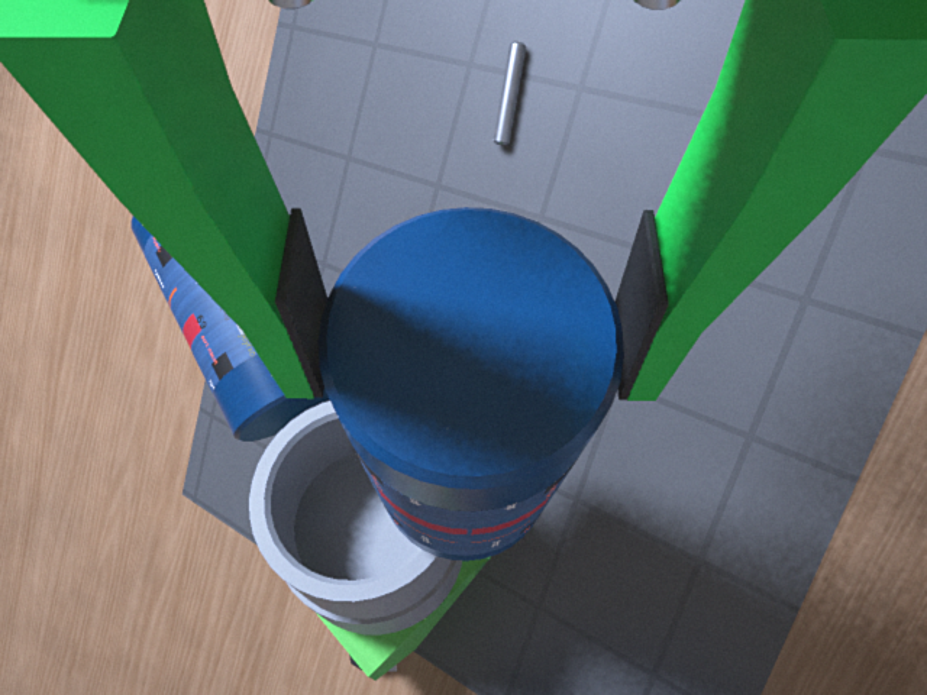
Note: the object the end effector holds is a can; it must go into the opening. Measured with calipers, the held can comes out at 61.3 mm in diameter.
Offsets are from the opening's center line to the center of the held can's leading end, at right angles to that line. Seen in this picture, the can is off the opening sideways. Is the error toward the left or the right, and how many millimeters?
Toward the right, 41 mm
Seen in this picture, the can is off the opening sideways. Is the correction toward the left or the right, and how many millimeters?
Toward the left, 41 mm
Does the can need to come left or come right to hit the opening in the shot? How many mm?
Left, 41 mm
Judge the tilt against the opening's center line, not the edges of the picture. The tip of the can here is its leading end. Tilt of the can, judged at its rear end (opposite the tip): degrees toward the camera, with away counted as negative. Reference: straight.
6°
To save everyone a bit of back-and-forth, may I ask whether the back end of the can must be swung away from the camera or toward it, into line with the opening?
Away
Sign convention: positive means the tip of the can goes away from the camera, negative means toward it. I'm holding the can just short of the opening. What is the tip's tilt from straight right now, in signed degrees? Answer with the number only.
6
